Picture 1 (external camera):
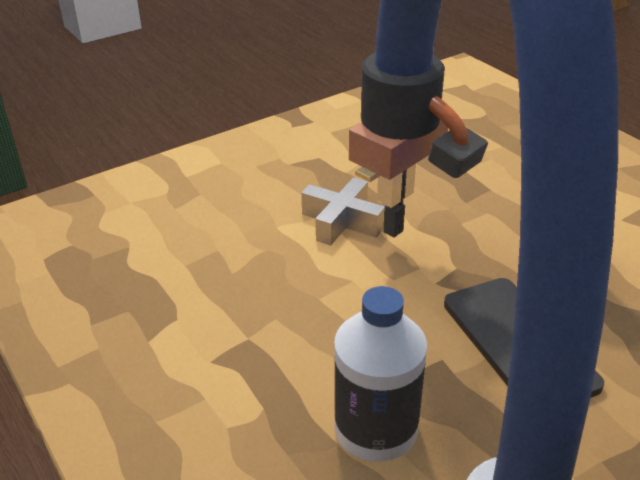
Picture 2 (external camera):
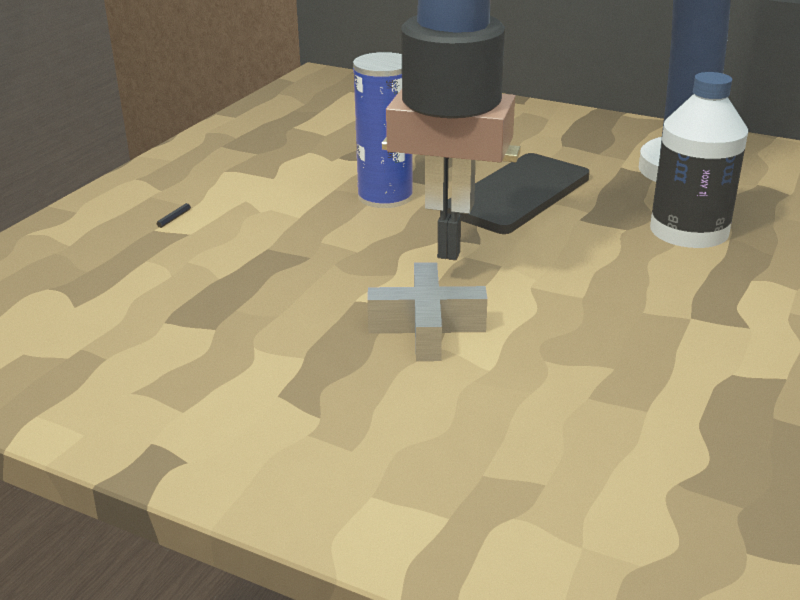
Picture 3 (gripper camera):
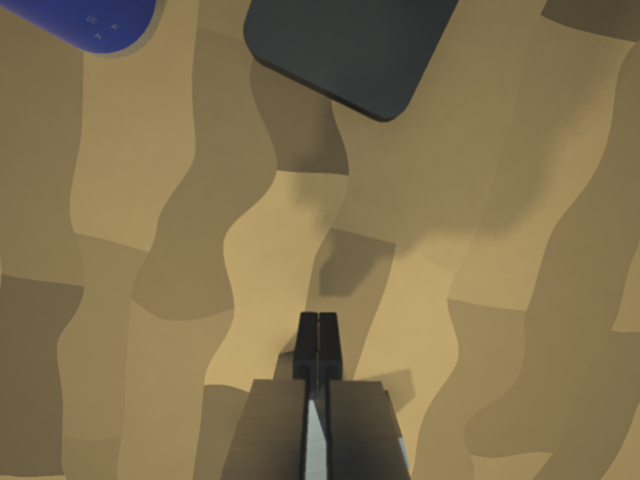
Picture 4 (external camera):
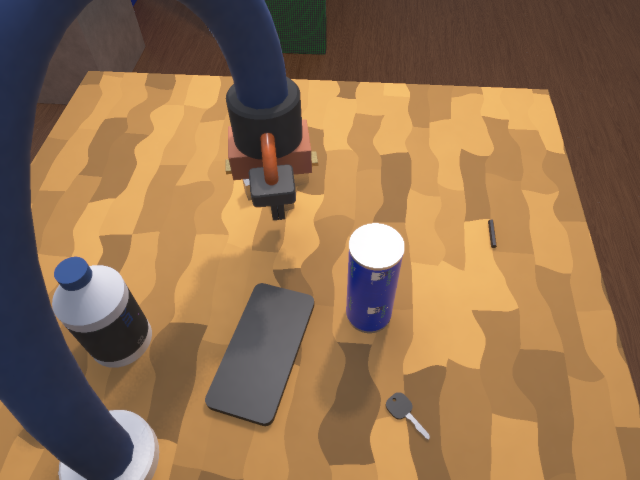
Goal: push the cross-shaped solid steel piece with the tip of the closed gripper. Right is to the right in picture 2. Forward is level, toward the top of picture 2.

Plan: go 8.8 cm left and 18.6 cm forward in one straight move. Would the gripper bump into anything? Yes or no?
Yes
